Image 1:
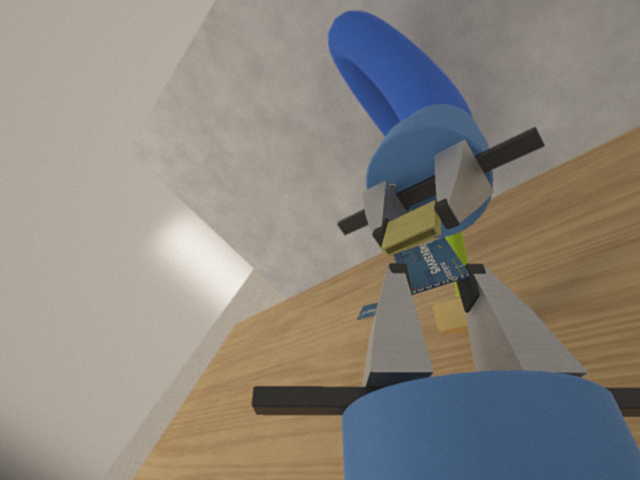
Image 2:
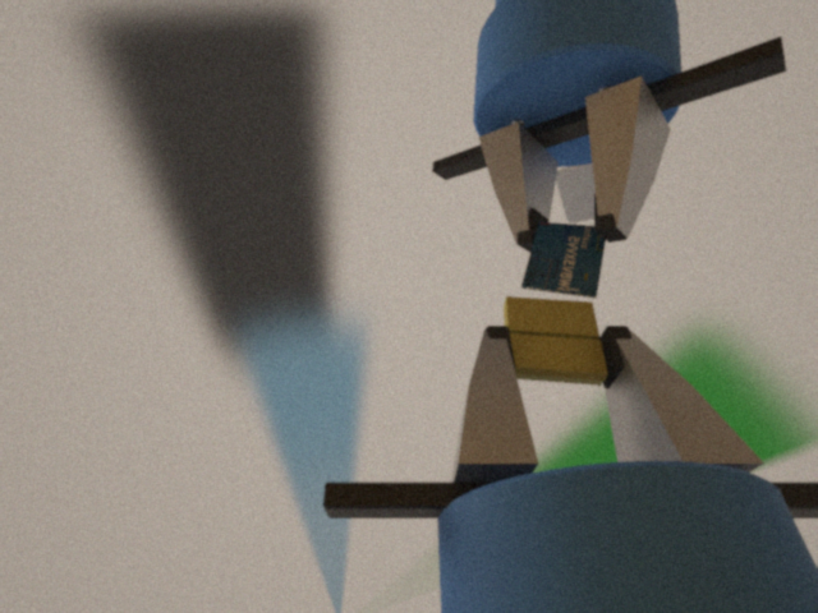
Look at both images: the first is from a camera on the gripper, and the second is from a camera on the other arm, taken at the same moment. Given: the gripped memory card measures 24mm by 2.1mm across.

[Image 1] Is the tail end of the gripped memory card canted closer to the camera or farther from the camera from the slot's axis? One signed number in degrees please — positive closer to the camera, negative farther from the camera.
6.4
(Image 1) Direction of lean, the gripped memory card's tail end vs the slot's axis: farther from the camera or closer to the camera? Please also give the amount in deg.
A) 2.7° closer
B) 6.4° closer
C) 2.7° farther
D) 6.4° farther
B
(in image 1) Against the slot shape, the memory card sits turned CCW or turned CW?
CW
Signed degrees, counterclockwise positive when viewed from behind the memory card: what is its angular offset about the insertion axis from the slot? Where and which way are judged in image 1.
-13.0
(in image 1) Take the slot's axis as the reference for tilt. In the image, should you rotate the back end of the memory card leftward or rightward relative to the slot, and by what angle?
Leftward, 14.5°
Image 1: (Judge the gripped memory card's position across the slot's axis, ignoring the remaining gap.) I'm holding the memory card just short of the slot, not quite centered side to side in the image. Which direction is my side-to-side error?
Rightward.
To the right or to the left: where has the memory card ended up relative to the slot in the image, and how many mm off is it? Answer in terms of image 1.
To the right, 4.3 mm
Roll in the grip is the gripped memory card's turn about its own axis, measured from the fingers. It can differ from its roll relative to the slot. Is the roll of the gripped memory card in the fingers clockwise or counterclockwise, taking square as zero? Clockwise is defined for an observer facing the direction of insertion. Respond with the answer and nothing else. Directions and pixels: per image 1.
counterclockwise
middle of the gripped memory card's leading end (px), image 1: (418, 247)
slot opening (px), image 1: (410, 241)
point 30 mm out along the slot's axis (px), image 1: (404, 280)
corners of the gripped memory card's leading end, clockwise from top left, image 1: (392, 254), (444, 236), (445, 240), (394, 257)
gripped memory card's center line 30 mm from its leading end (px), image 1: (436, 282)
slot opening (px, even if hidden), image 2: (547, 304)
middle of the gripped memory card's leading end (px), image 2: (557, 291)
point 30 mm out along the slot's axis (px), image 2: (538, 240)
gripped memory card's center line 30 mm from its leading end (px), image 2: (571, 229)
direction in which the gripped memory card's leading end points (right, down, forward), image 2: [-0.35, 0.76, -0.55]
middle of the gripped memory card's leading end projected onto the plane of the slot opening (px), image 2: (559, 299)
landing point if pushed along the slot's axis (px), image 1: (419, 243)
